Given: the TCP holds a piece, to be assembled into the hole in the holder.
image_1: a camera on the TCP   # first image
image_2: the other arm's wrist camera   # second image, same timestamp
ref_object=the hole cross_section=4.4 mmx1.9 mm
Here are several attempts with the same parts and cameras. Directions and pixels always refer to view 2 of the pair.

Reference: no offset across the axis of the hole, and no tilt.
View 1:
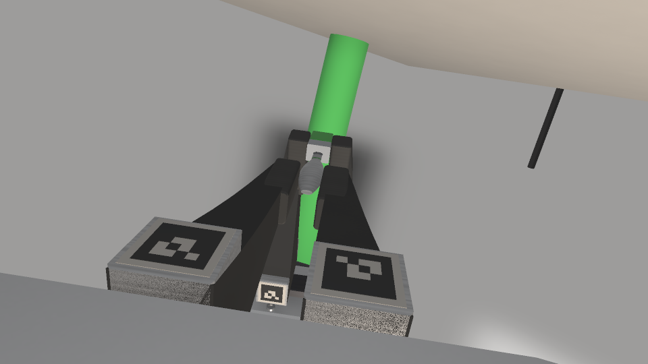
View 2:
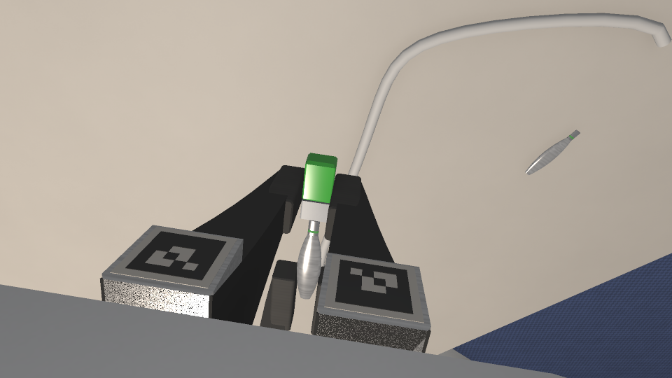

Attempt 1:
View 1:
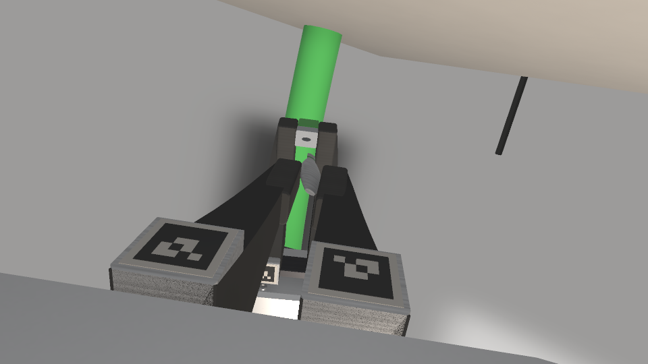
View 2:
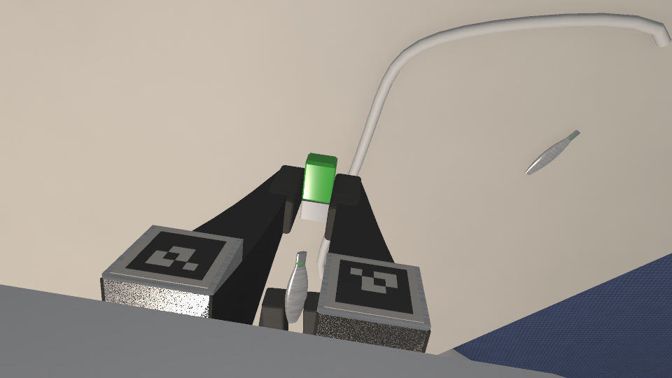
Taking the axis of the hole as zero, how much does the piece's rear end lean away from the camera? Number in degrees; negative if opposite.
2
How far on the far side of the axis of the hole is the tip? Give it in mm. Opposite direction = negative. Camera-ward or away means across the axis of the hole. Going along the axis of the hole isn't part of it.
-1.5
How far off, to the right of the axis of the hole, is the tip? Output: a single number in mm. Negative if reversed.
-3.5
